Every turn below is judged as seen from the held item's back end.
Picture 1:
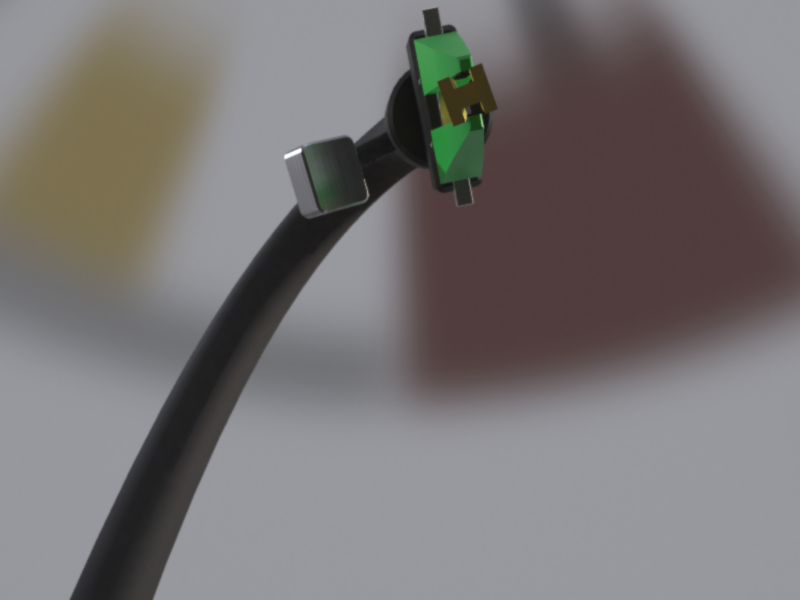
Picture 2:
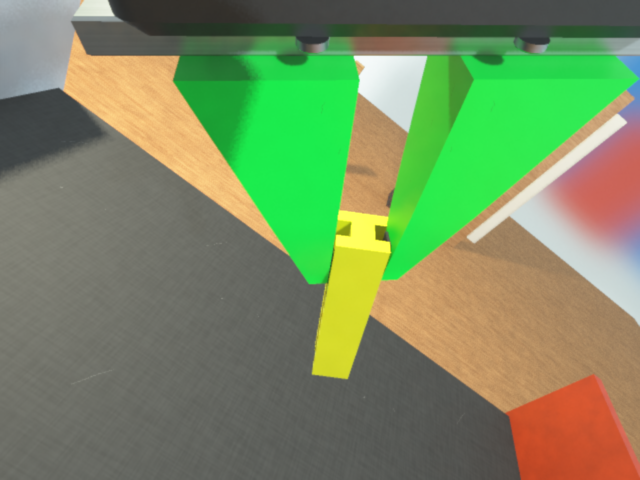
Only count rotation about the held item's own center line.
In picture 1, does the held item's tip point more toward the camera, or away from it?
toward
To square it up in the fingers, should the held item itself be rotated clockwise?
no
